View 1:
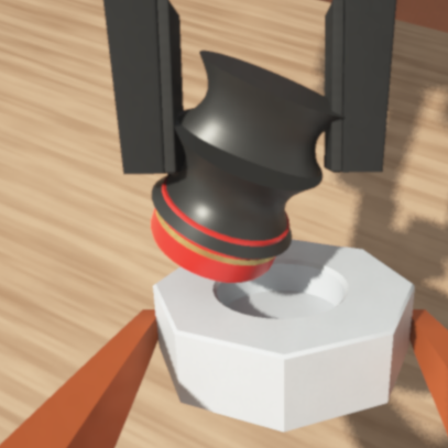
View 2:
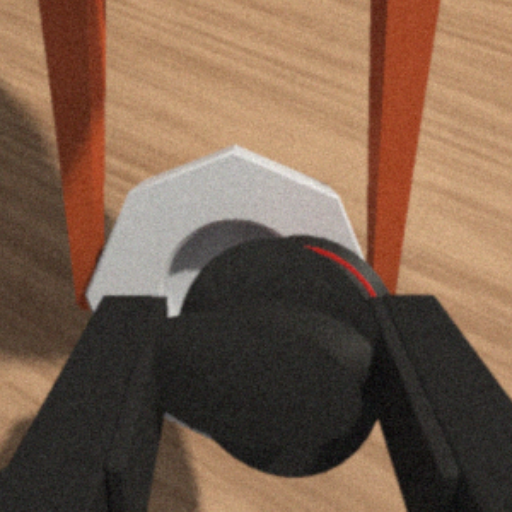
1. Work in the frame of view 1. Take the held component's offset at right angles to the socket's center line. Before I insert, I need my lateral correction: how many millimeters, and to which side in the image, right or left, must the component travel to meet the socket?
17 mm, right
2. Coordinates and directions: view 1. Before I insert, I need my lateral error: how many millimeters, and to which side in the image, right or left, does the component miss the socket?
17 mm, left
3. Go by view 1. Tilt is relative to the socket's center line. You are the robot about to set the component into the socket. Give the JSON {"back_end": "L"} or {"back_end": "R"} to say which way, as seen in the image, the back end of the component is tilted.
{"back_end": "R"}
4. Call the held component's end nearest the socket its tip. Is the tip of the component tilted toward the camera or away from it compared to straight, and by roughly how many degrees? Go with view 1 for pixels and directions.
Away from the camera, 12.0°
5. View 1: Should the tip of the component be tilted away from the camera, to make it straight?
No
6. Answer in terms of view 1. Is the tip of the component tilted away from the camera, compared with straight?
Yes
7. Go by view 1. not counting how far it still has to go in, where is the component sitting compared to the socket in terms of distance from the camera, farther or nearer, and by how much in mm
farther, 2 mm
